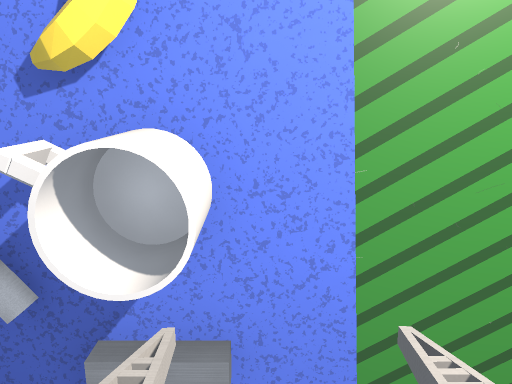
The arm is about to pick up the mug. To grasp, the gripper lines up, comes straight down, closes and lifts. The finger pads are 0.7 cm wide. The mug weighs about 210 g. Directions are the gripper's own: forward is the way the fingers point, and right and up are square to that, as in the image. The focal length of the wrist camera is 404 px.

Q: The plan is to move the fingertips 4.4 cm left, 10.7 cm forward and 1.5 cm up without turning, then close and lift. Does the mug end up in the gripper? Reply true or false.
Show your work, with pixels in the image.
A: Open fingertips: (133, 208) and (261, 207)
Their height above the table: 4.0 cm
Way in: clear.
The fingers overlap it by 3.7 cm from their tips.
Width at the pads: 0.3 cm
Once gripped, the pads press on it head-on.
Weight: about 210 g
Center of mass: (129, 197), 4.5 cm horizontally from the middle of where it's gripped
The pads can hold that.
Answer: true
